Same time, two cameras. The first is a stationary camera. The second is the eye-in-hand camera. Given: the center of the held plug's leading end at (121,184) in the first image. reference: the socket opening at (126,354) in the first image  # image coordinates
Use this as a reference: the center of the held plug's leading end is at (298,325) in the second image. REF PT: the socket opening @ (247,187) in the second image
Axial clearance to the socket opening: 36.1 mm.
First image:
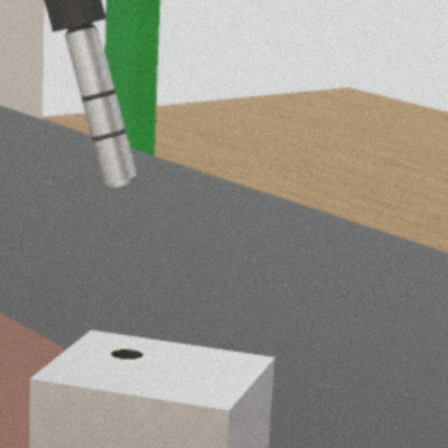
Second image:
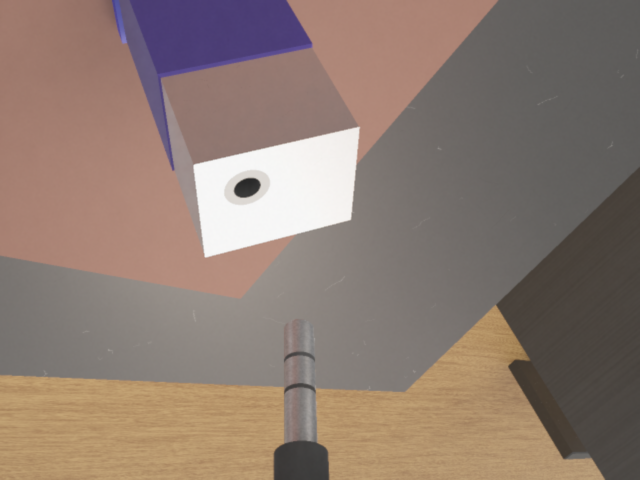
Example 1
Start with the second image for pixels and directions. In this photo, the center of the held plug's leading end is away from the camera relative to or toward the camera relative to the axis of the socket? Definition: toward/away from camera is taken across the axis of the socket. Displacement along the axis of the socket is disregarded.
away
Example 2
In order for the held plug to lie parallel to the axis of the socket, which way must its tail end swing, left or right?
right
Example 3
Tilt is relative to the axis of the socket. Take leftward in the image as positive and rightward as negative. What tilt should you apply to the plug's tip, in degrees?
17.6°
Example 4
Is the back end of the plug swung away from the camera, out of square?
No
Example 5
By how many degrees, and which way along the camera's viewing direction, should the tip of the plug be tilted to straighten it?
7.2° toward the camera
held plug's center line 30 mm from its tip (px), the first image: (79,25)
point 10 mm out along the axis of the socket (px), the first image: (128,306)
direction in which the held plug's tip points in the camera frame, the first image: [0.24, 0.94, 0.23]
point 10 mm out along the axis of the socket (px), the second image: (260,217)
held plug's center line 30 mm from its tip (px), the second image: (301,453)
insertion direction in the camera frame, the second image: [-0.34, -0.73, 0.59]
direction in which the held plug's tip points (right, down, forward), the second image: [-0.02, -0.74, 0.67]
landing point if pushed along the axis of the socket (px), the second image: (249,207)
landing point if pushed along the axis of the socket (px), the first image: (116,365)
